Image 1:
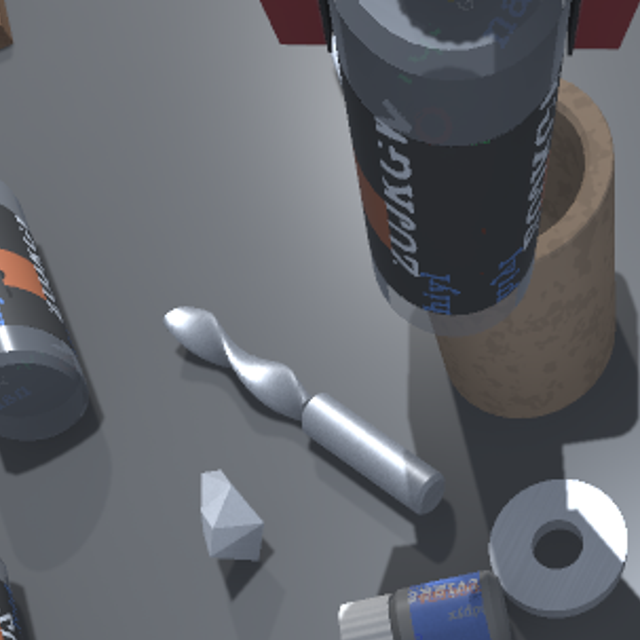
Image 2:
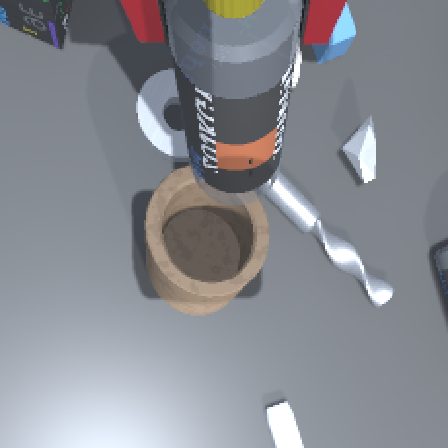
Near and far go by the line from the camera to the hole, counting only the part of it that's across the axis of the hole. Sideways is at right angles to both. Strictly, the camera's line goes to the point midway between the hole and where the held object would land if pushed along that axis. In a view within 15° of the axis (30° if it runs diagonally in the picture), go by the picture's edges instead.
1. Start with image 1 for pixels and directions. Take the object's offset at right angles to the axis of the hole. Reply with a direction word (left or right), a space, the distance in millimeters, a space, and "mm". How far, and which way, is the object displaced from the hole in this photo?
left 12.8 mm
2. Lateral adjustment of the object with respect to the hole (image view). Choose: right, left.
Right
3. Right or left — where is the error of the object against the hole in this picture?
Left
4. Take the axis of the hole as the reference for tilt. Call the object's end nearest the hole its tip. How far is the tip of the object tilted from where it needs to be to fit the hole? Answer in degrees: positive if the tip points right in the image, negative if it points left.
-9°
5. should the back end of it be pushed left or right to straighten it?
left
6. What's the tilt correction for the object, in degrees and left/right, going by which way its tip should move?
9° right
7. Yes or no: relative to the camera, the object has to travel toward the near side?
No
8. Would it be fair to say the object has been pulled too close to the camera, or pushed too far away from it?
pulled
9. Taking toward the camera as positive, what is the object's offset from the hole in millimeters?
20.2 mm
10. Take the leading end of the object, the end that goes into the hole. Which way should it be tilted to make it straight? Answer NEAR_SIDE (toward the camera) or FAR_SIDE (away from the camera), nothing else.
NEAR_SIDE
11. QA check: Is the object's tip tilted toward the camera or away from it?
The tip is tilted 11° away from the camera.
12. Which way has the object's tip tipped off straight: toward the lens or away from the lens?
Away from the lens, by 11°.
